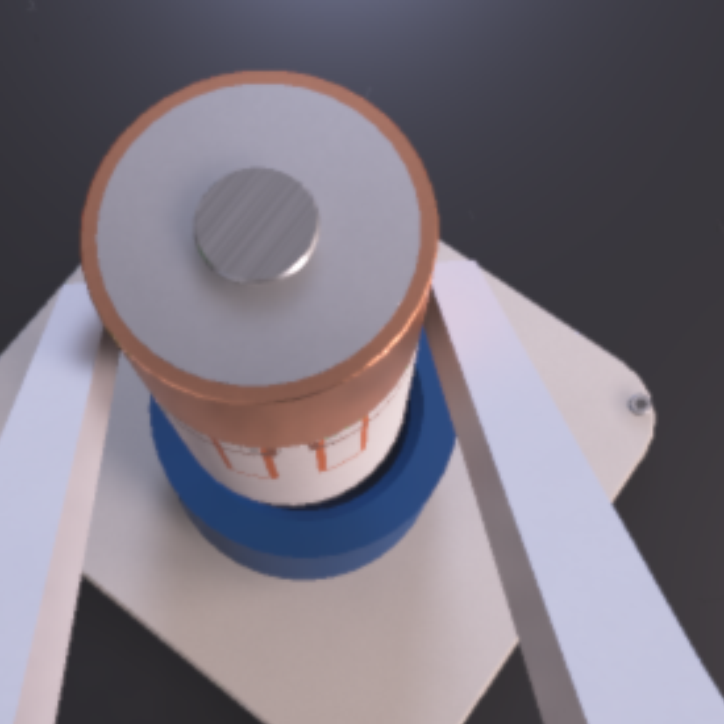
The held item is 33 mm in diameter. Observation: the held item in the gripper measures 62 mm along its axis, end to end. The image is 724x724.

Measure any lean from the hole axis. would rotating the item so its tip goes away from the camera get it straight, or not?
no
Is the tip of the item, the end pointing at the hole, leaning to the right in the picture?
Yes
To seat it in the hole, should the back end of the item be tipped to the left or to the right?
right
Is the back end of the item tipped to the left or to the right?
left
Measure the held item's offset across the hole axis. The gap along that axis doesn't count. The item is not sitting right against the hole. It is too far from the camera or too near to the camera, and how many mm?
Too near to the camera, by 3 mm.
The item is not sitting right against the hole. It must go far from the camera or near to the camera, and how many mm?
Far from the camera, by 3 mm.
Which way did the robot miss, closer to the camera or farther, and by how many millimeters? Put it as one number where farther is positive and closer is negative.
-3 mm
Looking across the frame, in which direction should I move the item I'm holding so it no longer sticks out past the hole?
To the right.
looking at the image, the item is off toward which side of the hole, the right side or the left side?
the left side
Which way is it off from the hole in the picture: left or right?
Left
